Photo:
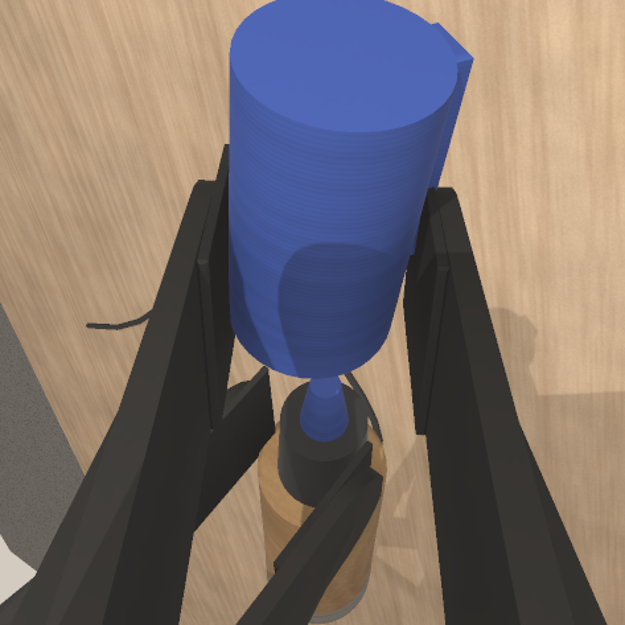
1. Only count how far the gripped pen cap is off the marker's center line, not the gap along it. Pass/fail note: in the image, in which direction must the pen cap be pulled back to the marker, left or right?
Right

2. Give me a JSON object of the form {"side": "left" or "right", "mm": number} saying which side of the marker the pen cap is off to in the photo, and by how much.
{"side": "left", "mm": 2.2}

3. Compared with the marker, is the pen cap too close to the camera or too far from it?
Too close

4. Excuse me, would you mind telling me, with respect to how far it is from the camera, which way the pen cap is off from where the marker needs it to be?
Too near the camera

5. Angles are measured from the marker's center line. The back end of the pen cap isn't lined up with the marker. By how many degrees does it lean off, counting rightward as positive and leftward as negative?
+4.1°

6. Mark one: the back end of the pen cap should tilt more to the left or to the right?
left
